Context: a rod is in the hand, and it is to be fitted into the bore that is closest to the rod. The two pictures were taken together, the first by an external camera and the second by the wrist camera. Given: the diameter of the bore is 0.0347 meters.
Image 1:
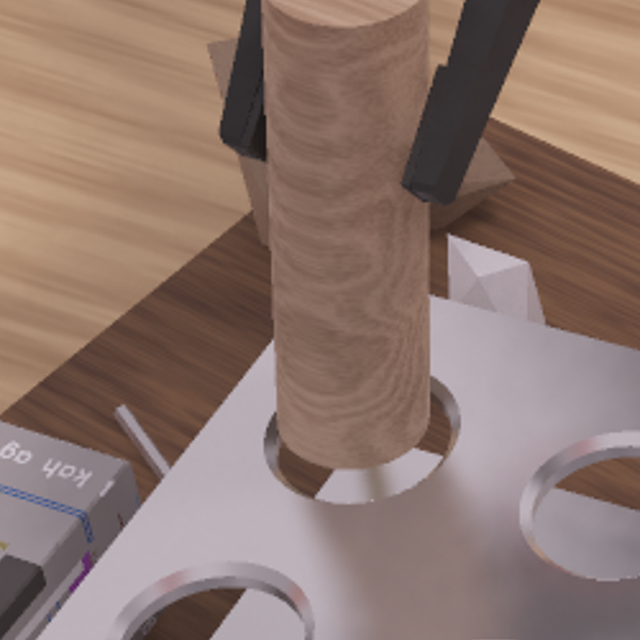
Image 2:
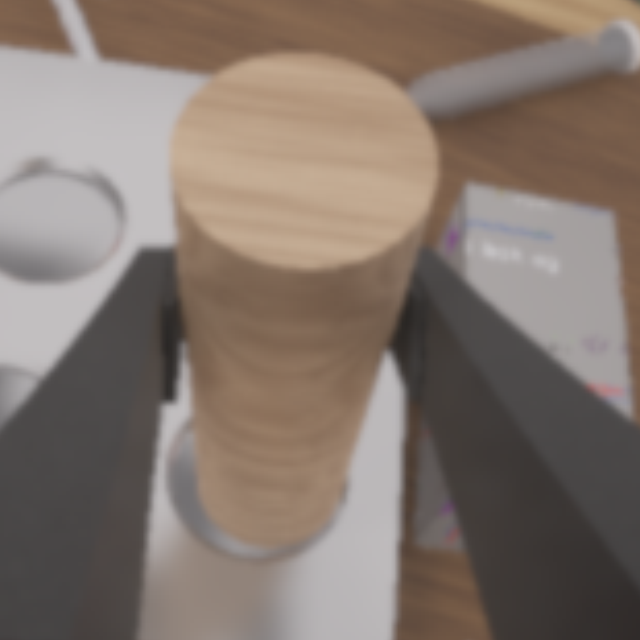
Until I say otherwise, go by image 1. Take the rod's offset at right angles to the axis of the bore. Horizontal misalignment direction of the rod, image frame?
left
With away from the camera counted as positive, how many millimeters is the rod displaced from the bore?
3 mm
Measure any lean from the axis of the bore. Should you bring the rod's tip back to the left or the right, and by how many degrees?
The right, 7°
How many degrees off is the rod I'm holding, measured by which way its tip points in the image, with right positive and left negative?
-7°
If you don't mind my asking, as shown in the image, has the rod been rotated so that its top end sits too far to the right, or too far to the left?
Its top end sits 7° too far to the right.
